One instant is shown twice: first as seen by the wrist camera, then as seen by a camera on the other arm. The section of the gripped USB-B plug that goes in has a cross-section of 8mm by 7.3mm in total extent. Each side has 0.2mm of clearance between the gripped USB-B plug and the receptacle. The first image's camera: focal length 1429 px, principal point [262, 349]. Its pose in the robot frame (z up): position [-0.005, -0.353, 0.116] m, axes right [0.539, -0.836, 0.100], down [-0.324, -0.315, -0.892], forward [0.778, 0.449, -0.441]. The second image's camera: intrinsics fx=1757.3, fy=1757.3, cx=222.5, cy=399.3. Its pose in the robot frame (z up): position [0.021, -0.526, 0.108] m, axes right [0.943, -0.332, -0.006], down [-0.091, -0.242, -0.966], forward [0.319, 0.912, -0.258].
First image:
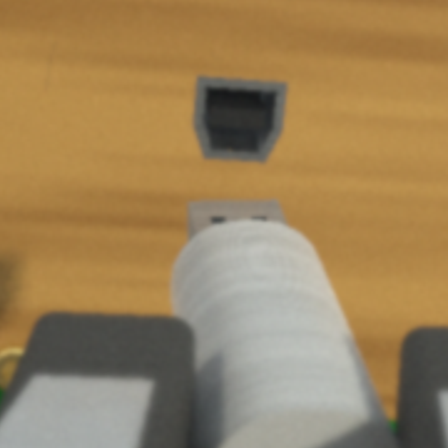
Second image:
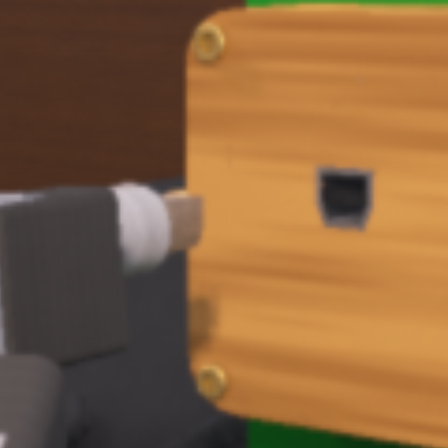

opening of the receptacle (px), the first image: [238, 120]
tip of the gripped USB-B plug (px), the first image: [232, 238]
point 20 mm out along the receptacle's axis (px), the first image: [253, 179]
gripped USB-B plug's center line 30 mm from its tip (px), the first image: [272, 378]
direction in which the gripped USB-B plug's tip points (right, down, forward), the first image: [-0.12, -0.40, 0.91]
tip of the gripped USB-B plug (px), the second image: [181, 220]
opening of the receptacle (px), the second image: [344, 198]
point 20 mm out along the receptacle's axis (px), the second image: [280, 215]
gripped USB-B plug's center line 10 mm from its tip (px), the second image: [141, 227]
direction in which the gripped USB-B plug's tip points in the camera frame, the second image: [0.52, -0.17, 0.84]
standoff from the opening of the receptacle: 41.2 mm
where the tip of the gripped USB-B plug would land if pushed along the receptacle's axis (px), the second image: [323, 185]
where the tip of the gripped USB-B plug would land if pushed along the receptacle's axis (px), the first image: [206, 103]

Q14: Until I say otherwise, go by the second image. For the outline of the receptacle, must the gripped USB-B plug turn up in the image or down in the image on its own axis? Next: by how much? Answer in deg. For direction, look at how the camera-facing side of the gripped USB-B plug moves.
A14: down, 4°

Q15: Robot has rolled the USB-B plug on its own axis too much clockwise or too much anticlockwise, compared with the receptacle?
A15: anticlockwise

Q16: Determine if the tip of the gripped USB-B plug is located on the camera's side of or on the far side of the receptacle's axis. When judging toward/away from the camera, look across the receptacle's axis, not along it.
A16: far side

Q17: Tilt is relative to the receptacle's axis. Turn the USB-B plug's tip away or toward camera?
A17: toward

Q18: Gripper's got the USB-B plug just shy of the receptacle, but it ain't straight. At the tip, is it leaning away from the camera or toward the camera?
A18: Away

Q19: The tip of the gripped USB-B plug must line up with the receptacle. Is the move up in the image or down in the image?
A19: down

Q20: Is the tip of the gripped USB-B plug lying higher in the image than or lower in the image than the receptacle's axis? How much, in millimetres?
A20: higher, 2.8 mm

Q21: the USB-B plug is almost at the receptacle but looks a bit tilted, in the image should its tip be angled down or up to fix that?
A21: its tip should be angled up.

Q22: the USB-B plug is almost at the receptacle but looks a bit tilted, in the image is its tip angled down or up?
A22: its tip is angled down.
